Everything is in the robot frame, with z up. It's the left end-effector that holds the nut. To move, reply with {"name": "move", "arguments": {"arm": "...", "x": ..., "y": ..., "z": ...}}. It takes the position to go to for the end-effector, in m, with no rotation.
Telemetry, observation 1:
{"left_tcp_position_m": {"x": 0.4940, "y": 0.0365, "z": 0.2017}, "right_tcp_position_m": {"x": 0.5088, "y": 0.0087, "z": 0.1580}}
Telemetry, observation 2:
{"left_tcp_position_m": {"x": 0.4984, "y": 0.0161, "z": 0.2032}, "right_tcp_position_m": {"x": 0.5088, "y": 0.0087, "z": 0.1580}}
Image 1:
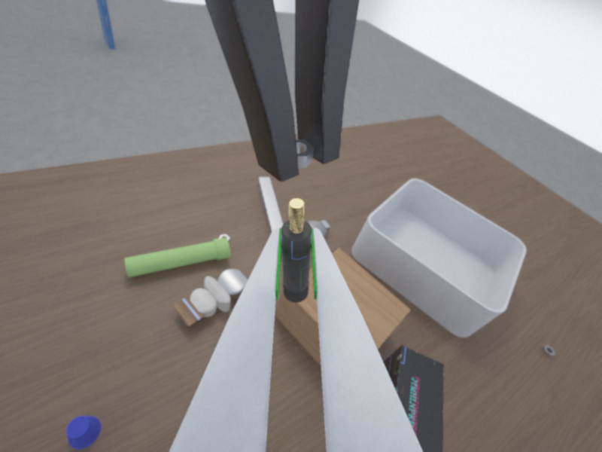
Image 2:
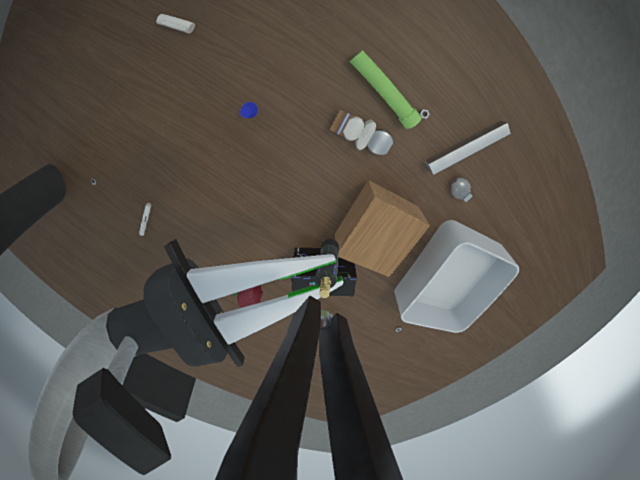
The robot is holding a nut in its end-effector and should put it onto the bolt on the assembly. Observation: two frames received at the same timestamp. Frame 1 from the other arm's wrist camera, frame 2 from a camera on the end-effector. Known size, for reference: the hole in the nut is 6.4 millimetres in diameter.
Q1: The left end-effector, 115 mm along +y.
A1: {"name": "move", "arguments": {"arm": "left", "x": 0.4984, "y": 0.1311, "z": 0.2032}}
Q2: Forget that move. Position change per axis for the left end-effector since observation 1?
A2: {"x": 0.0044, "y": -0.0204, "z": 0.0015}
